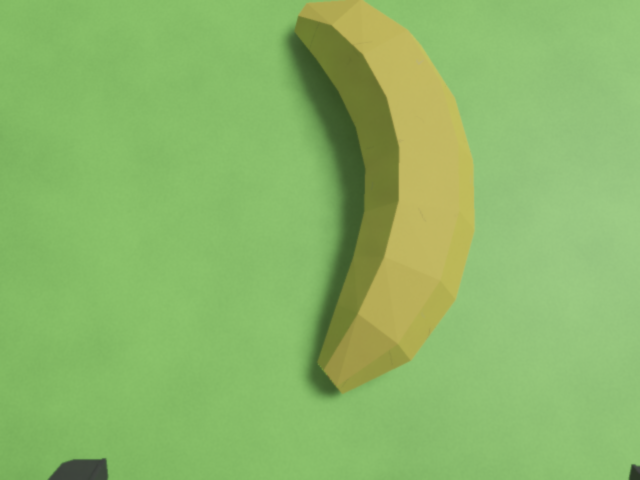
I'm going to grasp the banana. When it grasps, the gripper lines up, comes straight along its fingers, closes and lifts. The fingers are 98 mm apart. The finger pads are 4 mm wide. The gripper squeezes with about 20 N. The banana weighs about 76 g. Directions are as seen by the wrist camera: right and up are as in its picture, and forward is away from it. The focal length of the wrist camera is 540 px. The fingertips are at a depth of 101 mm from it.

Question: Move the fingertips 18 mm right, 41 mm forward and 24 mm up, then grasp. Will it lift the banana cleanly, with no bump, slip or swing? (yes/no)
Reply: no

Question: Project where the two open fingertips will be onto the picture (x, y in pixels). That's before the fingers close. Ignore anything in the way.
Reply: [236, 310] and [605, 314]

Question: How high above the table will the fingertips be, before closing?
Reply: 30 mm

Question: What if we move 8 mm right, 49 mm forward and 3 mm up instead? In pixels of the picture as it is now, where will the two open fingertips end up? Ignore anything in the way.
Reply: [206, 381] and [556, 385]

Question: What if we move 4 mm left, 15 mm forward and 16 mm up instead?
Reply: [117, 362] and [570, 367]

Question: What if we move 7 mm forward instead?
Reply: [121, 452] and [608, 458]
